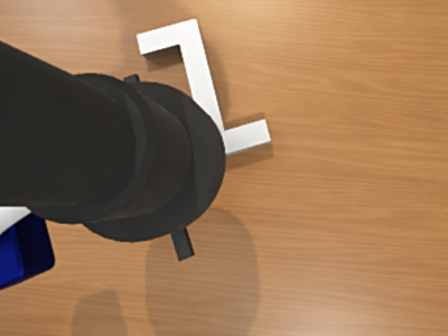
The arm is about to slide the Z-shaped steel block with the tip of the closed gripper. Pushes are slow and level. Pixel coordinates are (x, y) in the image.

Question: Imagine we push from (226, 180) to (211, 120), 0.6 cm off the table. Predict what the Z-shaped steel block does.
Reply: It slides along with almost no turn.
